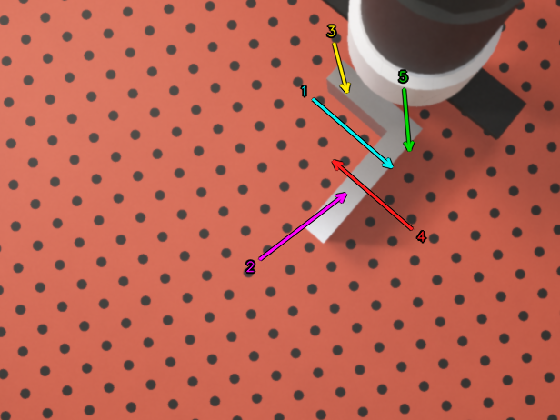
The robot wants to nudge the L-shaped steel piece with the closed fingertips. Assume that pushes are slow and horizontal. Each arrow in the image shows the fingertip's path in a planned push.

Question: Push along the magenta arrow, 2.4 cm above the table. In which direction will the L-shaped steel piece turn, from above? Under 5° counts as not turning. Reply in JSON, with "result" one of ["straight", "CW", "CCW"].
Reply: {"result": "CCW"}
